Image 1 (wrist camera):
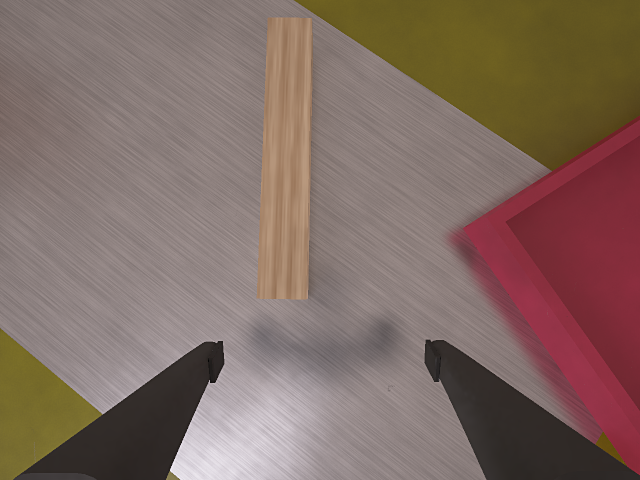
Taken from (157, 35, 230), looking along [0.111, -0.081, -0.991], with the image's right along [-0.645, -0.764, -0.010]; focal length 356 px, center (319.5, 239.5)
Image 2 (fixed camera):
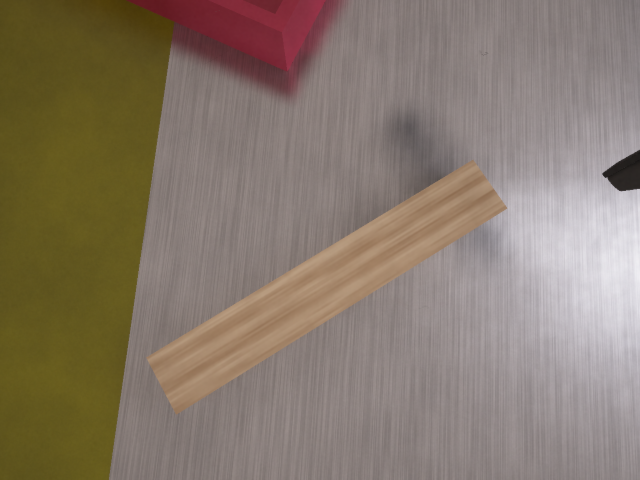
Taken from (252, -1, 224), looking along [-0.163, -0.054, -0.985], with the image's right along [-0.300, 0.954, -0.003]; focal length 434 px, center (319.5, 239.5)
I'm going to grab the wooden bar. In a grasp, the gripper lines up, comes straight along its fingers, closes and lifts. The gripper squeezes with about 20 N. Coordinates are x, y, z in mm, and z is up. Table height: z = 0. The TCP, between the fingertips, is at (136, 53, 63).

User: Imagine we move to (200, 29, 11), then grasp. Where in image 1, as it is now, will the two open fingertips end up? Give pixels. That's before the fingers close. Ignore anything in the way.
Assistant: (213, 230) and (359, 229)

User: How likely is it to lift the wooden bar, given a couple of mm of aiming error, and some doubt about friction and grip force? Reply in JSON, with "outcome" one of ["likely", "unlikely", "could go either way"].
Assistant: {"outcome": "likely"}

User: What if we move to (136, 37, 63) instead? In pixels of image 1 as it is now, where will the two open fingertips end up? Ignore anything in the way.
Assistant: (250, 329) and (450, 327)

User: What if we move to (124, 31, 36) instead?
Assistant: (285, 332) and (456, 331)

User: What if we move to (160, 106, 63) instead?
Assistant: (98, 386) and (300, 385)

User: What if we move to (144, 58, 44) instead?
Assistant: (216, 338) and (395, 337)

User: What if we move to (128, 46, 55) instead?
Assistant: (250, 353) and (441, 351)

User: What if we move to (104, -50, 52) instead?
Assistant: (432, 261) and (616, 259)

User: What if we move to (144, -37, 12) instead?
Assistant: (352, 230) and (500, 228)
